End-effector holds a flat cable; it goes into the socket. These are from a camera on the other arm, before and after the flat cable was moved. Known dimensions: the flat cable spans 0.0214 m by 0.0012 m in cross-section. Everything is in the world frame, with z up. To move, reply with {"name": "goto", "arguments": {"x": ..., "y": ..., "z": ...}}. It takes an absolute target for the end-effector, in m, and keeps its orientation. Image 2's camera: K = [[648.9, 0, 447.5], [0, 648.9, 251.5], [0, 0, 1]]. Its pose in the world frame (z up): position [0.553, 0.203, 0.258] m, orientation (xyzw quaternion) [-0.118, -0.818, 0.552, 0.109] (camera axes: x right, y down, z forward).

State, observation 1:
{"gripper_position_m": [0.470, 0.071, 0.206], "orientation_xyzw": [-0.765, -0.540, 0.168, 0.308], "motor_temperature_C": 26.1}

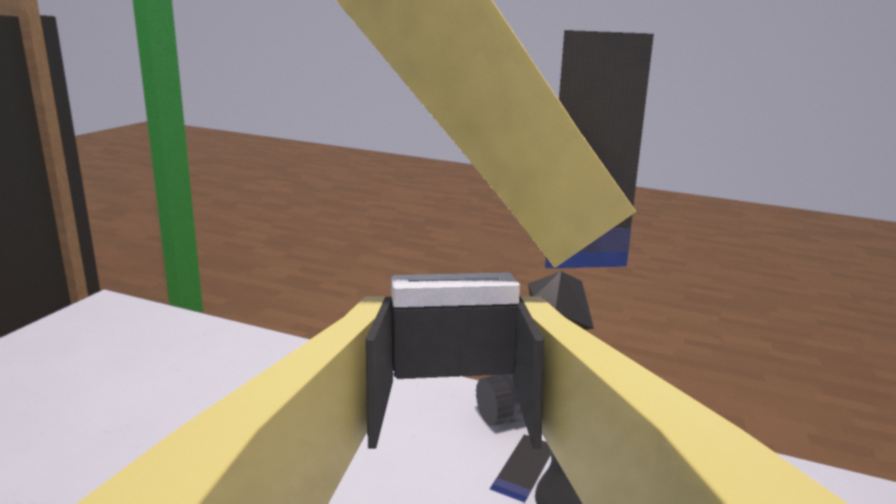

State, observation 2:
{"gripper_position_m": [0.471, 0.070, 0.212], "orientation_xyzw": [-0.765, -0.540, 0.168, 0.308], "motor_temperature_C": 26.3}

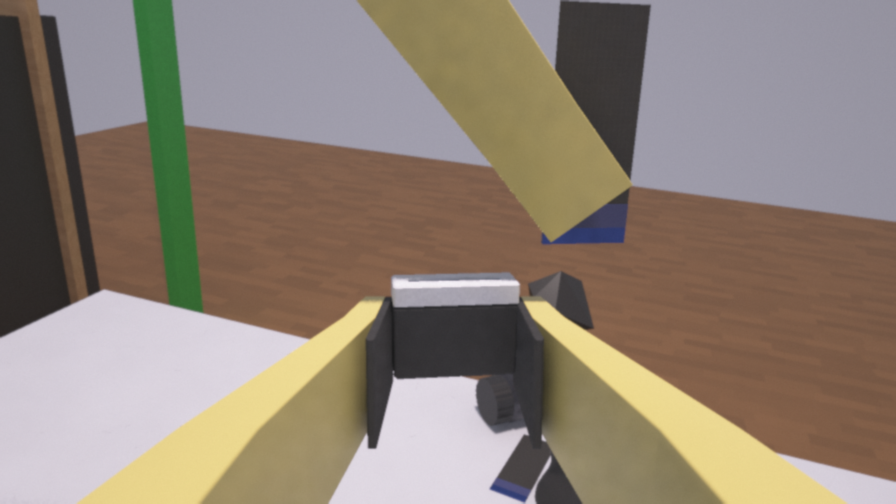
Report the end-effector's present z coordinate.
0.212
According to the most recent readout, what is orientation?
[-0.765, -0.540, 0.168, 0.308]
